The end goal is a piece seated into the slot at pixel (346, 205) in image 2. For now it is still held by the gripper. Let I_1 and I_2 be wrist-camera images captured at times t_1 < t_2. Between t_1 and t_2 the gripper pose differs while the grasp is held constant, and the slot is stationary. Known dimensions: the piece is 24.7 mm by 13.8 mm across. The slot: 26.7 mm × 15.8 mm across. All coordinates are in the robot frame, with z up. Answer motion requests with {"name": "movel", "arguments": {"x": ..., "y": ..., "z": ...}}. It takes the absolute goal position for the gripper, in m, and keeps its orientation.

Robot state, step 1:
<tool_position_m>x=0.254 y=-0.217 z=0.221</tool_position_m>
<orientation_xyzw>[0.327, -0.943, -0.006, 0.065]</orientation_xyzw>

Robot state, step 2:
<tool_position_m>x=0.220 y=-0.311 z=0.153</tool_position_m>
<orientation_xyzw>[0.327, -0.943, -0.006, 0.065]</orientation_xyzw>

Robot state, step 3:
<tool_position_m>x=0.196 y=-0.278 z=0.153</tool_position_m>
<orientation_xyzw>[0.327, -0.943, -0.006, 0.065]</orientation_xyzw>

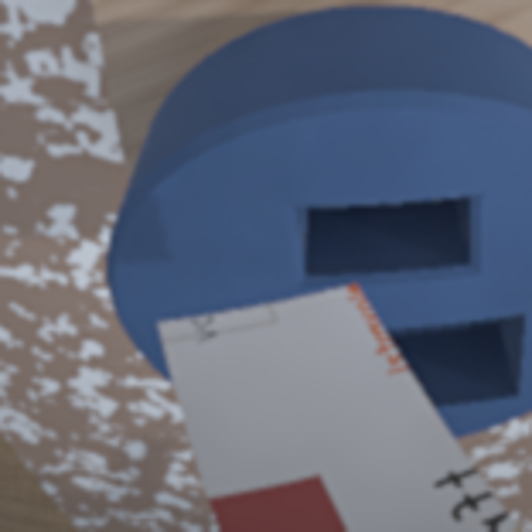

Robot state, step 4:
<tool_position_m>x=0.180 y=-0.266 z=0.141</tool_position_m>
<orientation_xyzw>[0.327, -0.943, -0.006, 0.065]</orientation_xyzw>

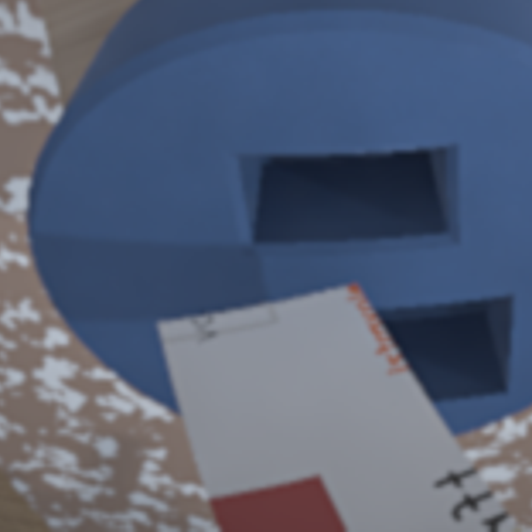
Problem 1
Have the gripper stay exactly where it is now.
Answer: {"name": "movel", "arguments": {"x": 0.180, "y": -0.266, "z": 0.141}}

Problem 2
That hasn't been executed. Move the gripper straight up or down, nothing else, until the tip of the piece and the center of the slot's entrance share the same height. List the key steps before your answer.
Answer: Now at x=0.180 y=-0.266 z=0.141
Move by x=0.000 y=0.000 z=-0.013
x: 0.180 + 0.000 = 0.180
y: -0.266 + 0.000 = -0.266
z: 0.141 - 0.013 = 0.128
Final answer: {"name": "movel", "arguments": {"x": 0.180, "y": -0.266, "z": 0.128}}

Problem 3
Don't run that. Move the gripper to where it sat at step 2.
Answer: {"name": "movel", "arguments": {"x": 0.220, "y": -0.311, "z": 0.153}}
